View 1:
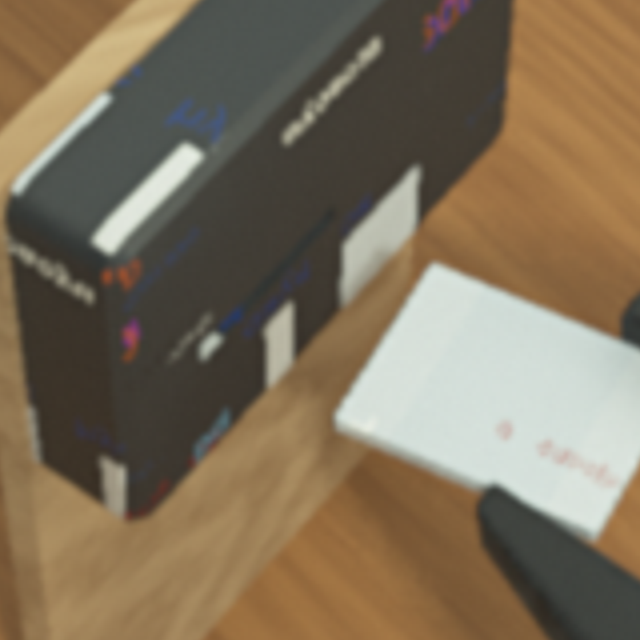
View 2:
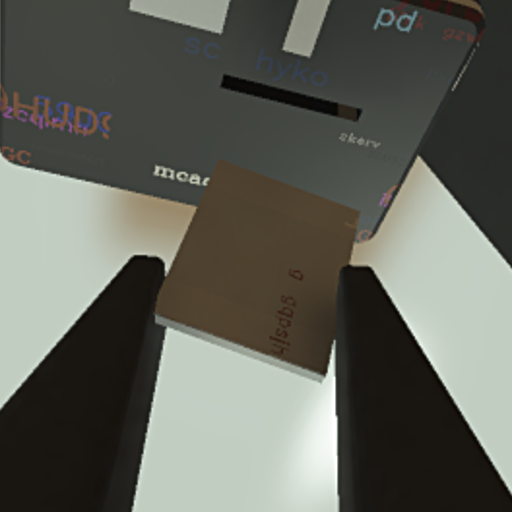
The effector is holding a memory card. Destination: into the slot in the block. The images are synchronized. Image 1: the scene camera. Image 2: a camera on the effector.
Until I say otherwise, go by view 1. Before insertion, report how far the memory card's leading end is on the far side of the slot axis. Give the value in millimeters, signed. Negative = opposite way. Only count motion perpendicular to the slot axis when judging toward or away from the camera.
-5.0

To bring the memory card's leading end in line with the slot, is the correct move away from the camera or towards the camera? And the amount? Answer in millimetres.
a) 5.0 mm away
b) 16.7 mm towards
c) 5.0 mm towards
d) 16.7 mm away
a

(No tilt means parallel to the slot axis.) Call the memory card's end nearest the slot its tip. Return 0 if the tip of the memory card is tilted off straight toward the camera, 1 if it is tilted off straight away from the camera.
0

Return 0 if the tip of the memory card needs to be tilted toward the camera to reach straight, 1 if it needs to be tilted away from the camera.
1
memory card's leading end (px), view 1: (383, 344)

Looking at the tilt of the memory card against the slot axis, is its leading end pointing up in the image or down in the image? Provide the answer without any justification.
down
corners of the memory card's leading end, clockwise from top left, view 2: (219, 157), (360, 210), (356, 219), (216, 167)
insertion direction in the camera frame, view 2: [0.06, -0.69, 0.72]
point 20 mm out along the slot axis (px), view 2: (286, 175)
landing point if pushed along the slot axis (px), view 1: (260, 266)
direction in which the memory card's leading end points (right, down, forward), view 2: [0.22, -0.66, 0.72]

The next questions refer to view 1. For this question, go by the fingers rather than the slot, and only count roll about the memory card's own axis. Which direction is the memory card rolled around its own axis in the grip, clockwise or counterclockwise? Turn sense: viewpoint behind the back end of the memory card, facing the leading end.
clockwise
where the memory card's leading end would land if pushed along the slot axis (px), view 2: (292, 121)
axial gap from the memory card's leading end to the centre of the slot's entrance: 17.5 mm
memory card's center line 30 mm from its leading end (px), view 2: (240, 336)
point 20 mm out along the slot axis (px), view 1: (407, 369)

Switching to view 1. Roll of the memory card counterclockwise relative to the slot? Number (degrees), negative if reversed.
-1
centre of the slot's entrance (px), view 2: (291, 98)
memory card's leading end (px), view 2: (288, 188)
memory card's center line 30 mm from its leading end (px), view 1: (625, 448)
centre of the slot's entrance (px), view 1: (269, 281)

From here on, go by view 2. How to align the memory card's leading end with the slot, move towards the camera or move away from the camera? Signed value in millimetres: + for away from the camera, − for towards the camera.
-5.0

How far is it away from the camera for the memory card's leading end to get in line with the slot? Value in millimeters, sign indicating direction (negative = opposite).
-5.0
